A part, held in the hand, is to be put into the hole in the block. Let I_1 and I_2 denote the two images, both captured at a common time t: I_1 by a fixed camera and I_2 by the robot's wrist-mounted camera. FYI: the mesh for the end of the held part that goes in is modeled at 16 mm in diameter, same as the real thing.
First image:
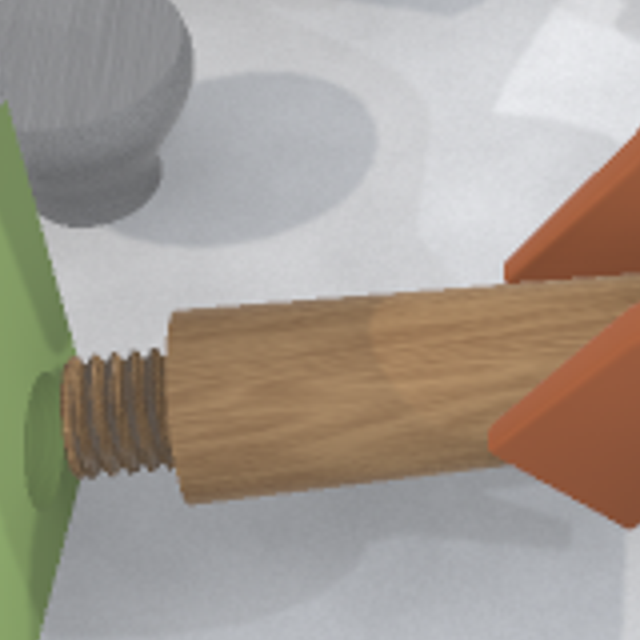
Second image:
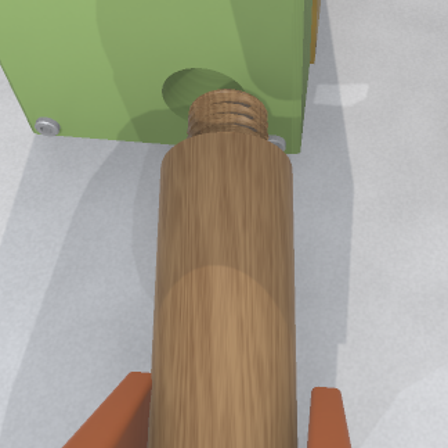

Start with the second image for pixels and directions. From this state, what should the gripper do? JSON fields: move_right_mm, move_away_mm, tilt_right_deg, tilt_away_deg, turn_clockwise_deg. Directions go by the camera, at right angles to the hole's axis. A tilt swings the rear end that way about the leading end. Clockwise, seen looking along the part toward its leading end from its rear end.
{"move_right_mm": -4.9, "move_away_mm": -0.1, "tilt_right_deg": -7, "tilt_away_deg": 1, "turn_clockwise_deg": 0}
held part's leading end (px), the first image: [72, 418]
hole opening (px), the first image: [44, 441]
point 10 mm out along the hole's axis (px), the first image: [121, 441]
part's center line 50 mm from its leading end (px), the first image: [460, 378]
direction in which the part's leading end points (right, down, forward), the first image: [-0.99, 0.11, 0.03]
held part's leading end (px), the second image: [228, 113]
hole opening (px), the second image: [205, 98]
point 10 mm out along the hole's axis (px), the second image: [197, 138]
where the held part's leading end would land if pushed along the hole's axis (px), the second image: [229, 104]
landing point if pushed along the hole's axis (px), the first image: [54, 418]

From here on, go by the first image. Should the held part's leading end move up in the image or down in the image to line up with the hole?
down

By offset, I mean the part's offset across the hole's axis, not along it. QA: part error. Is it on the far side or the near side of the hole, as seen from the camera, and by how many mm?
Far side, 4.0 mm

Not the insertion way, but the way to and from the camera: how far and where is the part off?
4.0 mm too far from the camera
